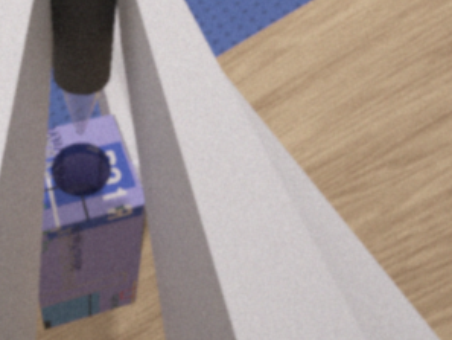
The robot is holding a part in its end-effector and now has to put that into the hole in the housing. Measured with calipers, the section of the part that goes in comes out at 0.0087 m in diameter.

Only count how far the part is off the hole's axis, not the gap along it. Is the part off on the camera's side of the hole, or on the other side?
the other side
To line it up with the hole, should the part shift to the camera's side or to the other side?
the camera's side
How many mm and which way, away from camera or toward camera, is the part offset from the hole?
3.3 mm away from the camera.
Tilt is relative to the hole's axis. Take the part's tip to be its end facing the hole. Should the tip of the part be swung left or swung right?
It should be swung right.
